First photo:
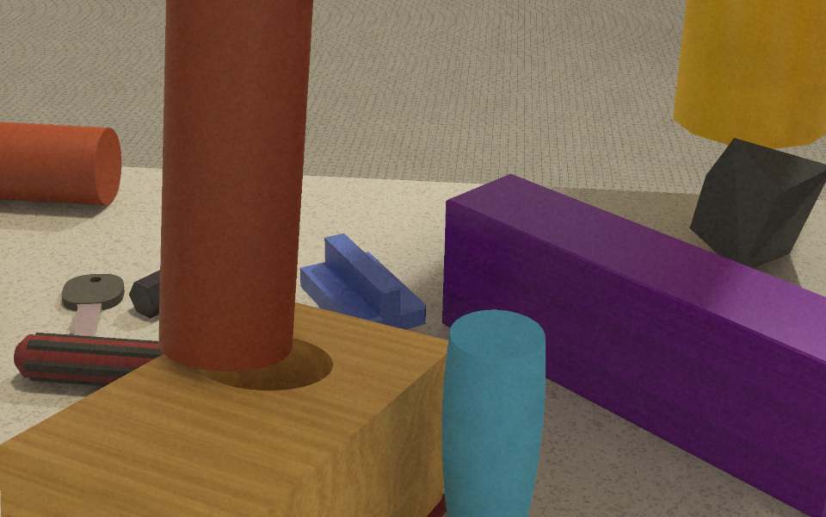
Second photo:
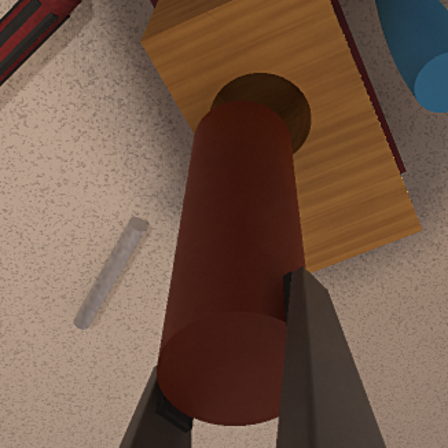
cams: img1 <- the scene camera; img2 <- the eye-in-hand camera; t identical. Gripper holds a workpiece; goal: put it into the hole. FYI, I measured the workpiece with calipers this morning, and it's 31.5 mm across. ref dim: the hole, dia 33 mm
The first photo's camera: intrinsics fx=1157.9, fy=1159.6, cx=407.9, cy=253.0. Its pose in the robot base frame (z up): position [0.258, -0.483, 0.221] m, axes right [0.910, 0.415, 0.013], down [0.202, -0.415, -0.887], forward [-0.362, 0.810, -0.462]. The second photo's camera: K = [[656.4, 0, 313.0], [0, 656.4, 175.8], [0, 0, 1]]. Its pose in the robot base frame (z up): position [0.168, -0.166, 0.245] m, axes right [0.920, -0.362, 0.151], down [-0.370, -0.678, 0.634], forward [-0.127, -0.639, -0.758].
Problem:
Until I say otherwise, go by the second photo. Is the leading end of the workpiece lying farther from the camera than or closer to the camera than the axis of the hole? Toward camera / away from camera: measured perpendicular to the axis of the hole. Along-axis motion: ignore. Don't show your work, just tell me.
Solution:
farther
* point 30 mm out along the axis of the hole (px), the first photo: [270, 241]
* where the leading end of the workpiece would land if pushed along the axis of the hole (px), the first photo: [225, 358]
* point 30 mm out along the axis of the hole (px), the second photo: [262, 166]
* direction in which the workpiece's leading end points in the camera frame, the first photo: [-0.09, 0.95, 0.31]
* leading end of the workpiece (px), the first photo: [226, 343]
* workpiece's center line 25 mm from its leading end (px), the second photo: [241, 185]
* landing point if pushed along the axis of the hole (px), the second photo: [242, 140]
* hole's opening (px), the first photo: [264, 360]
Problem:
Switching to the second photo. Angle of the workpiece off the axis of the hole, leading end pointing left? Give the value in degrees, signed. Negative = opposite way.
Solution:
0.0
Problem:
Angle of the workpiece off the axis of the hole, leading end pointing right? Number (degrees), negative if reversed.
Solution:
0.0
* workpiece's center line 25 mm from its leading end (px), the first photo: [230, 243]
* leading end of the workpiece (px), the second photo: [242, 145]
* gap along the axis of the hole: 3.7 mm
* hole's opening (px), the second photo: [260, 120]
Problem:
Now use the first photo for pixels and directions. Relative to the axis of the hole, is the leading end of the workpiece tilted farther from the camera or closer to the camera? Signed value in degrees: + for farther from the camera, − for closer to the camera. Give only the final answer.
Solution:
0.0
